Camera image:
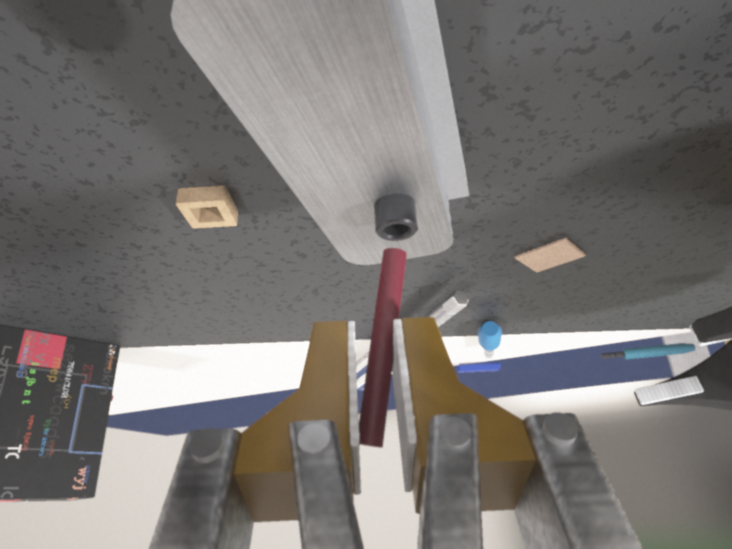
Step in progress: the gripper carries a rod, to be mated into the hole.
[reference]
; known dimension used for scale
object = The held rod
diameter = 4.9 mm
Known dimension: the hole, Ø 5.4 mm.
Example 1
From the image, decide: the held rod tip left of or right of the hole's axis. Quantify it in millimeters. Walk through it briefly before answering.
Tip at (394, 252), hole at (396, 231)
Gap along the axis ≈ 6.5 mm
Pushed straight in, it lands at (393, 225)
Its miss has a component of 3.3 px left
Scale that way ≈ 4.71 px/mm
Offset = 3.3 / 4.71 = 0.7 mm
So: 0.7 mm left
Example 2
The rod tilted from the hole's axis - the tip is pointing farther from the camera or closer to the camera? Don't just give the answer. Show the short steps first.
If it were straight, the rod would be seen about 63° from end-on
It's seen about 66° from end-on
Its tail end leans 66 - 63 = 3° farther from the camera, so its tip points closer to the camera
So: closer
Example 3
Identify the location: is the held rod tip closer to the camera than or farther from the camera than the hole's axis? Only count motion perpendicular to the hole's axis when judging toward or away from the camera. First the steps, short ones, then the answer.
Tip at (394, 252), hole at (396, 231)
Gap along the axis ≈ 6.5 mm
Pushed straight in, it lands at (393, 225)
Its miss has a component of 6.3 px closer to the camera
Scale that way ≈ 2.37 px/mm
Offset = 6.3 / 2.37 = 2.7 mm
So: closer
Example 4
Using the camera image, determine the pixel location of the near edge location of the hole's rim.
(396, 225)
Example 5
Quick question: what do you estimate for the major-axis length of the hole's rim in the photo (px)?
25
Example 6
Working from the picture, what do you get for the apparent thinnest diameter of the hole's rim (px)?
12
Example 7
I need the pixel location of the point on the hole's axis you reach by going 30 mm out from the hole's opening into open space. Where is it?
(407, 368)
